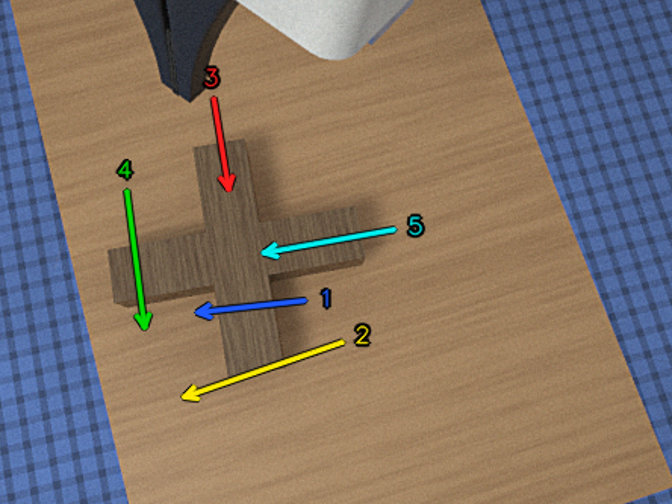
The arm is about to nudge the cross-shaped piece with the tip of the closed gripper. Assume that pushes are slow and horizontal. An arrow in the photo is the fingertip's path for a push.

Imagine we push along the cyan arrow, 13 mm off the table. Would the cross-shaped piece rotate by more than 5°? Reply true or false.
false

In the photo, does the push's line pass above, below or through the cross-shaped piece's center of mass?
Through it

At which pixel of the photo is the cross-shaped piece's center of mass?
[239, 257]

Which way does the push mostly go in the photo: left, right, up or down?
left

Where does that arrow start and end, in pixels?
From [394, 229] to [264, 252]
